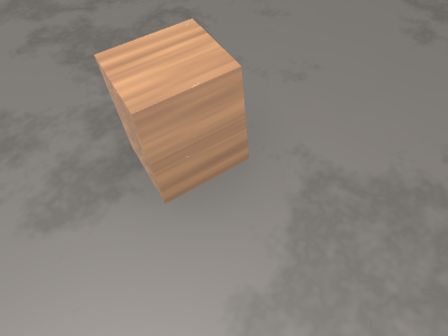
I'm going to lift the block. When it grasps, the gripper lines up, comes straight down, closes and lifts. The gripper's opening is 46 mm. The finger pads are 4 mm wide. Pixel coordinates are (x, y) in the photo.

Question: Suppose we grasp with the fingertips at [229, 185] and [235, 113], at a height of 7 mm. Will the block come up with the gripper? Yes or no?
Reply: No
